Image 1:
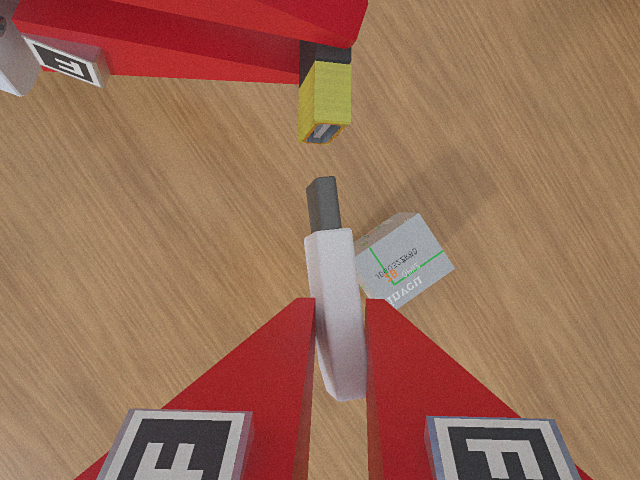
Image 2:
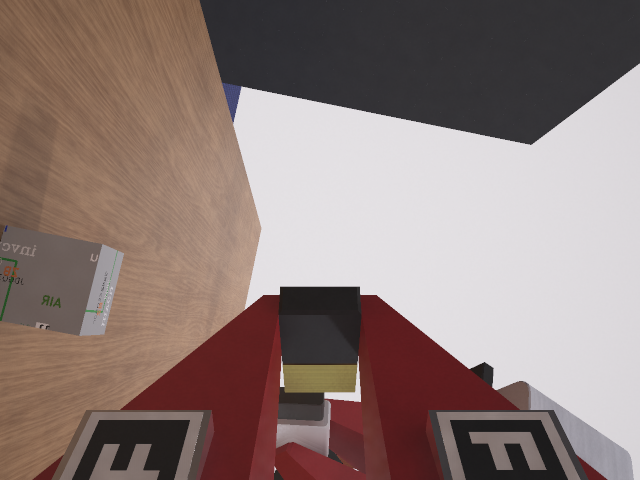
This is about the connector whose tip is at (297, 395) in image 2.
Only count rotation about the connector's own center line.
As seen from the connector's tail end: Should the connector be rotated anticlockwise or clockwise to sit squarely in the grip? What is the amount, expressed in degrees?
13° anticlockwise
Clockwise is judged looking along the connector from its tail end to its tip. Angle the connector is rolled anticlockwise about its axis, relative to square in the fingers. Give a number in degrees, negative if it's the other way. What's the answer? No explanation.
-13
